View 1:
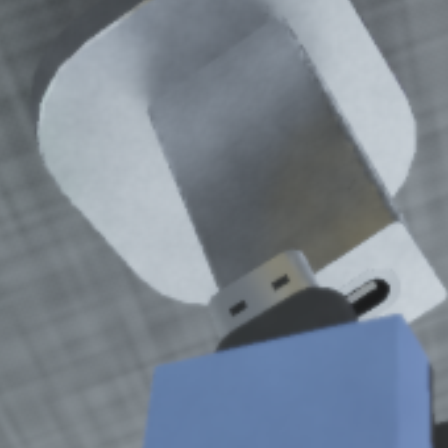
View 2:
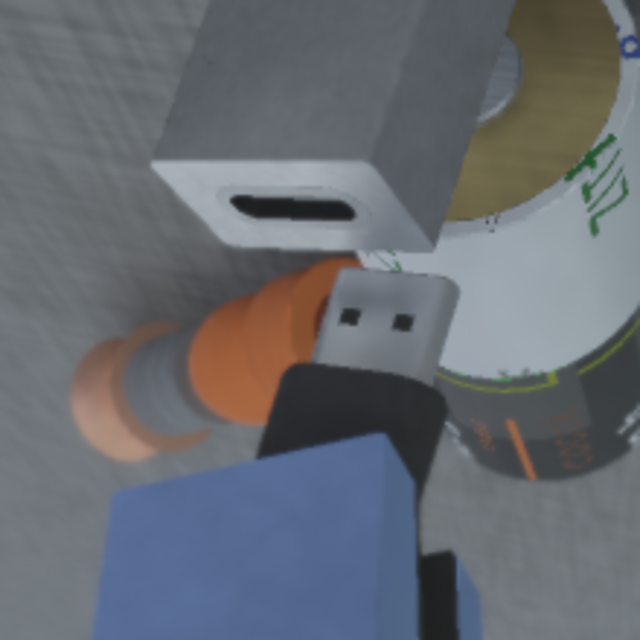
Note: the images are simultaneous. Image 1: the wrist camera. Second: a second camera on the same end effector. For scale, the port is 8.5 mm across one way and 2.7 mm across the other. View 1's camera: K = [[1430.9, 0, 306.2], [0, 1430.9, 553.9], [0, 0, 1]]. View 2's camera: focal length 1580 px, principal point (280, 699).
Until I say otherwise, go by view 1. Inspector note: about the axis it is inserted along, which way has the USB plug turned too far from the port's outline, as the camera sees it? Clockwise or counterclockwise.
clockwise
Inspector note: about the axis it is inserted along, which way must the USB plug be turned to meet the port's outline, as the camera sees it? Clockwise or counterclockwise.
counterclockwise
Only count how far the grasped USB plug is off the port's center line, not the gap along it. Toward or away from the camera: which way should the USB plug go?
Away from the camera
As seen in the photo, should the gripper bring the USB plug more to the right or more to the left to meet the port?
It should bring it more to the right.
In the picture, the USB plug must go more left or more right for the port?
More right
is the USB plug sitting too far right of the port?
no
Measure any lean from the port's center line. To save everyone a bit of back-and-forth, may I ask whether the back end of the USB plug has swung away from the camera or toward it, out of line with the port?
Toward
